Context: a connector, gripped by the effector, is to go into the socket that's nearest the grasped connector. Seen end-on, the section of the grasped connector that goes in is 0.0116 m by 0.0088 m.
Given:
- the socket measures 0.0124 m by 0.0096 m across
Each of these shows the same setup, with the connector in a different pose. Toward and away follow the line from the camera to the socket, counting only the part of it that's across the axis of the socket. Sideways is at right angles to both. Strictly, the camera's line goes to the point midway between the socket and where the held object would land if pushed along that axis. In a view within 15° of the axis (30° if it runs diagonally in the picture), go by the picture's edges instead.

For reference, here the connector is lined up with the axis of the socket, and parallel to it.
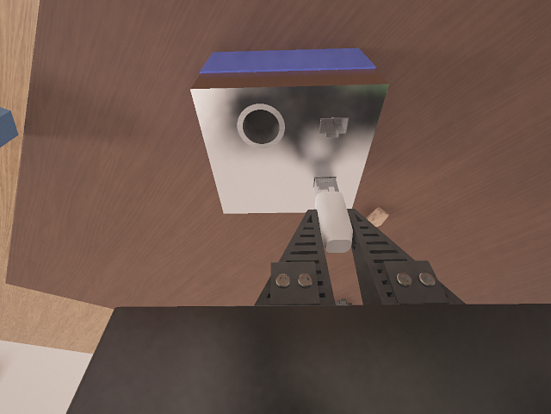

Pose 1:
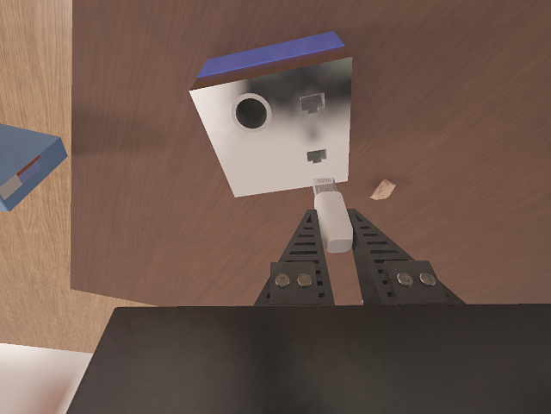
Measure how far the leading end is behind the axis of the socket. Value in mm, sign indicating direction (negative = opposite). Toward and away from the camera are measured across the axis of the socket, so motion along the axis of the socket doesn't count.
1.7
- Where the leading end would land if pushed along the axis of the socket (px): (317, 157)
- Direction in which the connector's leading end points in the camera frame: [-0.03, -0.72, 0.70]

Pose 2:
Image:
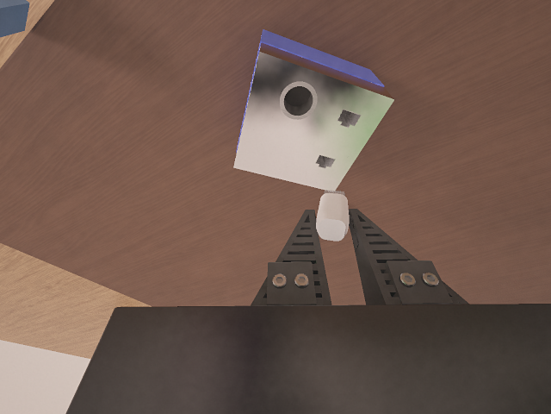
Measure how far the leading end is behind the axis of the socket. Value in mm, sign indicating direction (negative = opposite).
-4.8
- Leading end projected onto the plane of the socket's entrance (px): (324, 156)
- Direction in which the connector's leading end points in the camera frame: [0.24, -0.38, 0.89]

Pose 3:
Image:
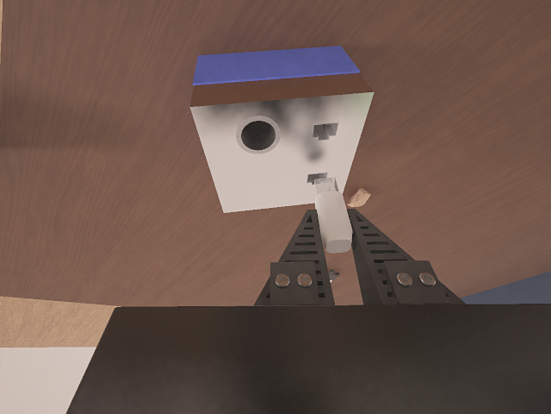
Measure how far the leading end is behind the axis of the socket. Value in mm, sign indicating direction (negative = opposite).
-6.6
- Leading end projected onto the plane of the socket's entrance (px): (320, 169)
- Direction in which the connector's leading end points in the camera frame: [0.00, -0.72, 0.69]

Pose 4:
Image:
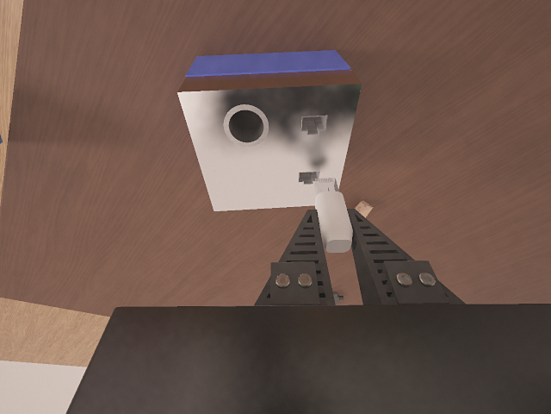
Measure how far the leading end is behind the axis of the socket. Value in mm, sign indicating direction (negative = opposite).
-0.6
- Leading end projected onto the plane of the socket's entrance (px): (321, 172)
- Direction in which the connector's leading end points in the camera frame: [0.00, -0.72, 0.69]

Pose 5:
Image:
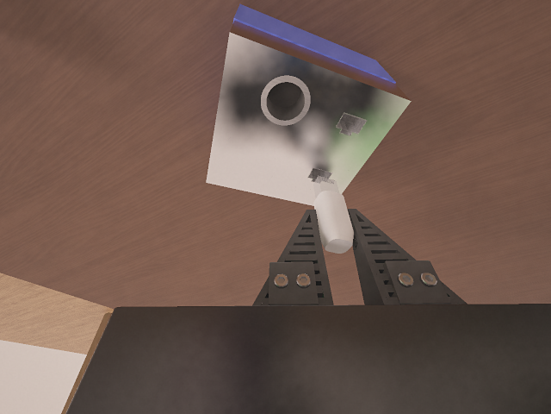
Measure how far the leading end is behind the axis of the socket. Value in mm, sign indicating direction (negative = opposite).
1.0
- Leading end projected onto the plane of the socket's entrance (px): (323, 175)
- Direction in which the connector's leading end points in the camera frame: [0.00, -0.72, 0.69]

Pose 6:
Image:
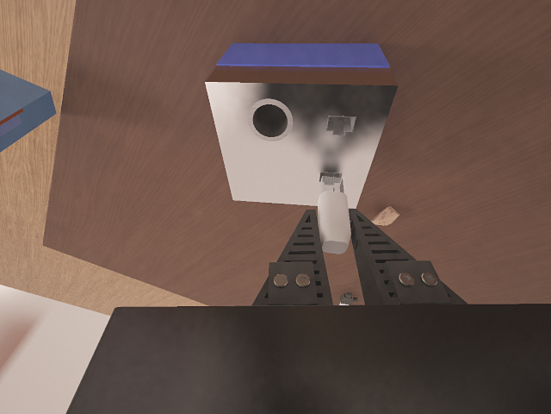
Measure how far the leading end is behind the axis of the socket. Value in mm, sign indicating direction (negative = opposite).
-1.6
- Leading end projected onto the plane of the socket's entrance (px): (330, 175)
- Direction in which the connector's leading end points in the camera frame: [0.12, -0.75, 0.65]

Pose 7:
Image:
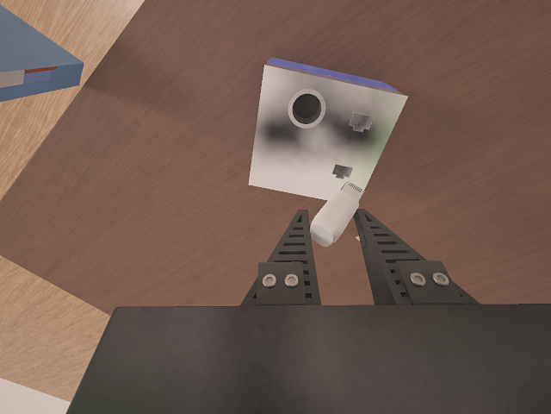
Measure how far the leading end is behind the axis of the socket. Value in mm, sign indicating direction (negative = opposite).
-3.4
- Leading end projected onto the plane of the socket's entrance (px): (344, 165)
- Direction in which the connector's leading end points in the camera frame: [0.55, -0.52, 0.65]
